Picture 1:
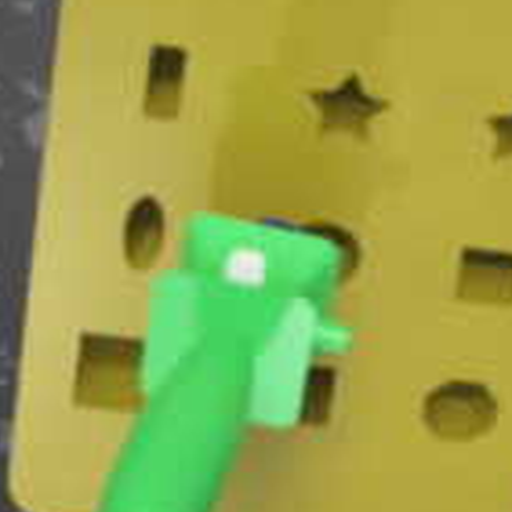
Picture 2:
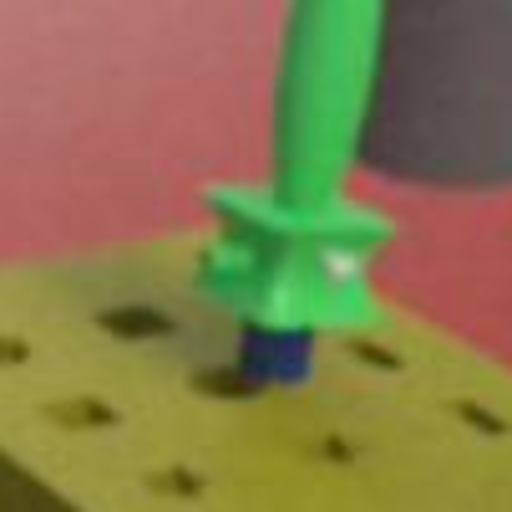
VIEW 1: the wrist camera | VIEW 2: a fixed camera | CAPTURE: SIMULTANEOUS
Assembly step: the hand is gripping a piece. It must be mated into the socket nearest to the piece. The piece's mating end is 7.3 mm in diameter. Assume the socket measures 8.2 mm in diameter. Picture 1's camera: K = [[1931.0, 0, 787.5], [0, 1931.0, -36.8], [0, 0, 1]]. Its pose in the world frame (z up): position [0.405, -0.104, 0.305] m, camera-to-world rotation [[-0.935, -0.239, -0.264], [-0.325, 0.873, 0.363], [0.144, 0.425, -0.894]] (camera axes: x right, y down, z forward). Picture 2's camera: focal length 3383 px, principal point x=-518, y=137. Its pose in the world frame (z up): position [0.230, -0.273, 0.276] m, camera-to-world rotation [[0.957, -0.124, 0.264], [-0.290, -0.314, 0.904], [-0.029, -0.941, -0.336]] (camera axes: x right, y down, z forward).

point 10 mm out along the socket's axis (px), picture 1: x=313, y=313
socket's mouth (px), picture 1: x=320, y=256
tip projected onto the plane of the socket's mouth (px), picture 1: x=275, y=243
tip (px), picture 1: x=274, y=247
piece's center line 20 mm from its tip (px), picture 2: x=303, y=182

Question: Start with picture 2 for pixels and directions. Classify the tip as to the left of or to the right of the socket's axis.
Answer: right

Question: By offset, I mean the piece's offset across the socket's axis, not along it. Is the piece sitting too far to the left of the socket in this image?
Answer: No
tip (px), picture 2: x=271, y=371

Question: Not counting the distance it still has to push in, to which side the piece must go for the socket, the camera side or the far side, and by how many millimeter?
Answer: To the camera side, 2 mm.

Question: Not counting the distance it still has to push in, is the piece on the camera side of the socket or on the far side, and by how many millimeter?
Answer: On the far side, 2 mm.
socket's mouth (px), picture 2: x=227, y=383

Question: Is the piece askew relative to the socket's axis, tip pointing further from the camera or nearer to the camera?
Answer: nearer

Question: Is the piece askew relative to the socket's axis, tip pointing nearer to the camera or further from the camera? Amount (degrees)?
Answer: 7° nearer
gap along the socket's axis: 1 mm
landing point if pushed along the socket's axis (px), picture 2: x=270, y=378

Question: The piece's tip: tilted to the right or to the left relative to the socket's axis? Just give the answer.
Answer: left

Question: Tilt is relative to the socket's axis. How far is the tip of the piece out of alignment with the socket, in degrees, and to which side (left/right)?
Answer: 6 degrees, left
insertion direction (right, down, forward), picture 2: [0.03, 0.94, 0.34]
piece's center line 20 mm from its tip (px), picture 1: x=219, y=367
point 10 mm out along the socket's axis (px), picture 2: x=231, y=291
